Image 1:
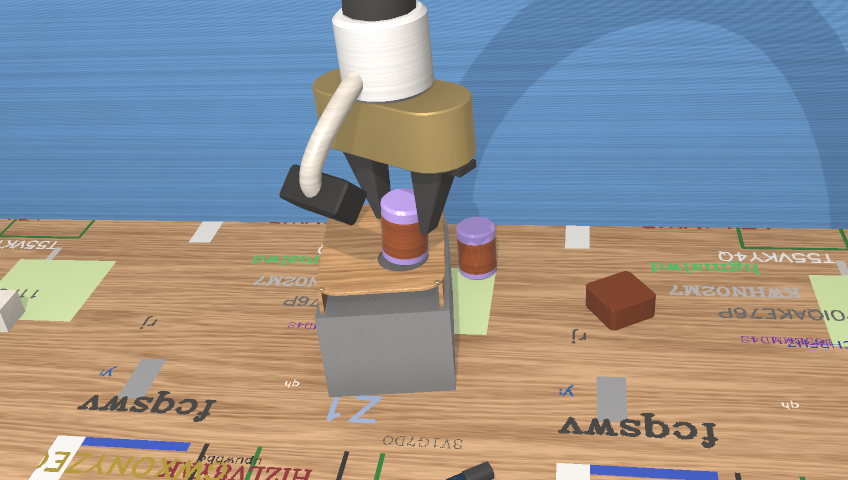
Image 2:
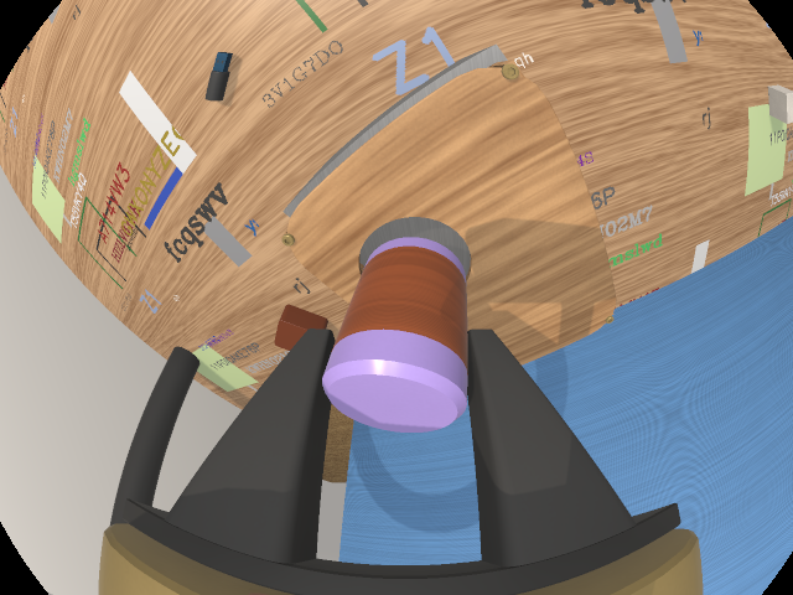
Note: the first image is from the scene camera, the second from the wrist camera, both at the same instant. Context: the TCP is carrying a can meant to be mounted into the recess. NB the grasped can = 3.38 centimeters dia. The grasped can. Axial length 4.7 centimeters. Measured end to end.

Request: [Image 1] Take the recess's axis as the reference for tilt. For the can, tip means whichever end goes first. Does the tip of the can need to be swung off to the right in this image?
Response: Yes.
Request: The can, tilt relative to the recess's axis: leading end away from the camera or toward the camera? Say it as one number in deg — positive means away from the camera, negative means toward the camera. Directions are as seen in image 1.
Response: 4
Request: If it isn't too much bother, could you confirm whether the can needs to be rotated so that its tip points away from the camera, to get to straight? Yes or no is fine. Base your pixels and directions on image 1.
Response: No
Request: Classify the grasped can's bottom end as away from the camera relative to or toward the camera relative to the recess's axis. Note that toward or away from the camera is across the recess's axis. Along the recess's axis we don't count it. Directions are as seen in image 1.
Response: Away
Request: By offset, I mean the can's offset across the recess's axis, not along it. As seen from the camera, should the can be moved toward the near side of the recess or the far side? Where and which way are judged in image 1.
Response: near
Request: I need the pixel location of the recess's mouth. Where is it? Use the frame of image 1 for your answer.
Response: [403, 256]
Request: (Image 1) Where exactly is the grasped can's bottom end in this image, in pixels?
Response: [405, 253]
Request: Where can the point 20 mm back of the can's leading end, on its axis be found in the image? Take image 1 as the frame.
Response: [404, 231]
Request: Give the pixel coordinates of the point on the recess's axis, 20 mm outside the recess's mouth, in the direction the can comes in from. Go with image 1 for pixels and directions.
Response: [400, 233]
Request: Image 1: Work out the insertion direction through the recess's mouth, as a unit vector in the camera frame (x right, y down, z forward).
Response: [0.08, 0.84, 0.54]
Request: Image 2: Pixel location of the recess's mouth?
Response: [415, 267]
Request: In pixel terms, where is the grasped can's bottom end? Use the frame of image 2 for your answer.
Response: [415, 277]
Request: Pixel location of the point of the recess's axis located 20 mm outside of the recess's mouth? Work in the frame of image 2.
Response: [414, 311]
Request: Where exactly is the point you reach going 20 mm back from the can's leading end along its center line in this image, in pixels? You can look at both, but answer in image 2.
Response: [407, 321]
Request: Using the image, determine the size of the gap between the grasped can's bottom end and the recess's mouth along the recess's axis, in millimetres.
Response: 1.7
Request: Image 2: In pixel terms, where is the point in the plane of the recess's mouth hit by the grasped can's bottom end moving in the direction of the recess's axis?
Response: [415, 274]
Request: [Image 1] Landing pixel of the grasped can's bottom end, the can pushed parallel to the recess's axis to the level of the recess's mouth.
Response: [405, 255]
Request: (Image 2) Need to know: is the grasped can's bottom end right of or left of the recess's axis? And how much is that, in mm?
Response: 0.1 mm right
